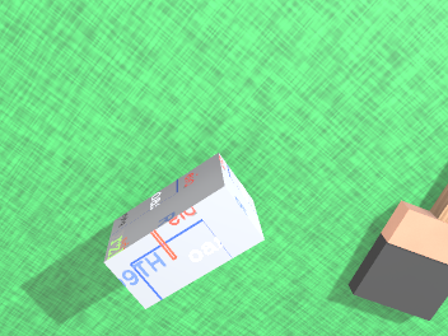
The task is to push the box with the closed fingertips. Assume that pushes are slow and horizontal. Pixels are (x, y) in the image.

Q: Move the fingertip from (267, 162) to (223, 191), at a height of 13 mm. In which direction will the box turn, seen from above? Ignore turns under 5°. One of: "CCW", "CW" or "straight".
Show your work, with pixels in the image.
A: In the image, it goes mostly left.
The center of mass is at (182, 229). Projected to the push's height, it's at (182, 219).
The push's line passes through the center of mass.
Pushing left, through the center of mass, slides it with almost no turn.
Answer: straight
